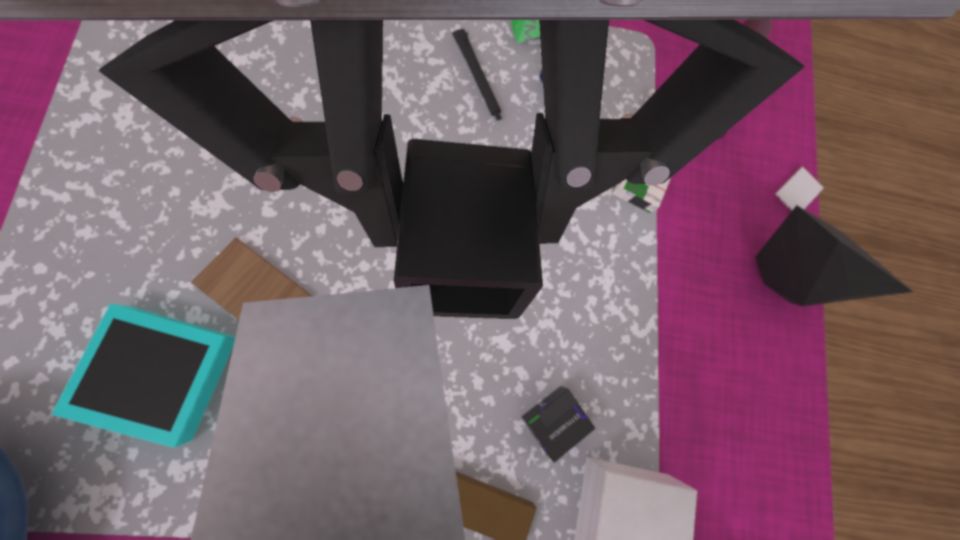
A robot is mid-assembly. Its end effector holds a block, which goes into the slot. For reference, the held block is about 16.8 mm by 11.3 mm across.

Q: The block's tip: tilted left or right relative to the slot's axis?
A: Left
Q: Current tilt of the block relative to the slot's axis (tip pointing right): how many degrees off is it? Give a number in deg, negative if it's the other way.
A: -9
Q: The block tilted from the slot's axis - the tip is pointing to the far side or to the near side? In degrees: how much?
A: Far side, 14°
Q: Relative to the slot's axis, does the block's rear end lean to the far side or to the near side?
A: Near side
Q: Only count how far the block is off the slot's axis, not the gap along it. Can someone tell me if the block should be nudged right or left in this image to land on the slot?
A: It should be nudged right.
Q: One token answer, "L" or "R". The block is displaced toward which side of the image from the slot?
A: L
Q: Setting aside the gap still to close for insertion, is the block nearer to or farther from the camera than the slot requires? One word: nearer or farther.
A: nearer
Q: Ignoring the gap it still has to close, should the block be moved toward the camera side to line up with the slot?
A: No
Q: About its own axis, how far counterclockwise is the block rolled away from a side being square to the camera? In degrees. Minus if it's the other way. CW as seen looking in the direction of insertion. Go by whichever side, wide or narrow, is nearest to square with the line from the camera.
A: 9
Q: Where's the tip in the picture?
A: (350, 323)
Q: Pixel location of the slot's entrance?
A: (465, 301)
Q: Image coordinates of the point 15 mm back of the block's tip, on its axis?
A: (348, 479)
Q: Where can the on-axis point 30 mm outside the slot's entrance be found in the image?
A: (463, 462)
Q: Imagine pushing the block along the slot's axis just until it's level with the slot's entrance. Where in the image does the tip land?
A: (367, 206)
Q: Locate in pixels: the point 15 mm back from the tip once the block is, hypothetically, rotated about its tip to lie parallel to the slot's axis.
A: (326, 484)
